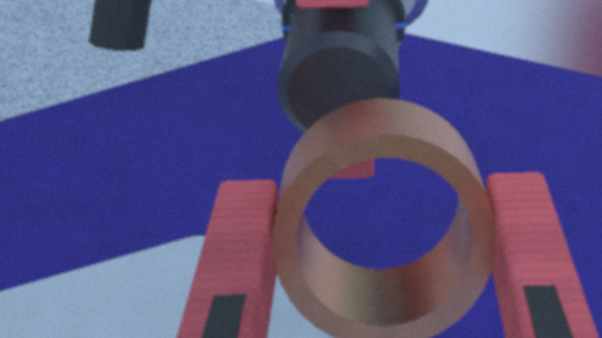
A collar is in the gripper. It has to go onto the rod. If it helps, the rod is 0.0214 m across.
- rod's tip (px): [338, 93]
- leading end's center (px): [380, 194]
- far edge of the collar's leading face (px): [378, 288]
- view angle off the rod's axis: 28 degrees
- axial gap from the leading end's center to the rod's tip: 16 mm
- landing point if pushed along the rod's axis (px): [379, 141]
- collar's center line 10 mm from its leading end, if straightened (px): [381, 234]
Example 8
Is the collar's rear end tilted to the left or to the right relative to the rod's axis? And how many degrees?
1 degree right
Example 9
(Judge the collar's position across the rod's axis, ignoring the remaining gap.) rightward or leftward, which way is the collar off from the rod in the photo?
rightward
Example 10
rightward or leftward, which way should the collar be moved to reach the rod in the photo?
leftward
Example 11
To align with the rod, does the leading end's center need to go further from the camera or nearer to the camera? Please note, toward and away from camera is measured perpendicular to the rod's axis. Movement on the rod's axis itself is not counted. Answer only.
nearer
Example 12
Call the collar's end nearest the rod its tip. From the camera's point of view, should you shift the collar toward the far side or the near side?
The near side
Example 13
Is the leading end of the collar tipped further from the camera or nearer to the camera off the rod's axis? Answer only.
further
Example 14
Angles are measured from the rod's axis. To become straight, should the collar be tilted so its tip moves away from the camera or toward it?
It should be tilted so its tip moves toward the camera.
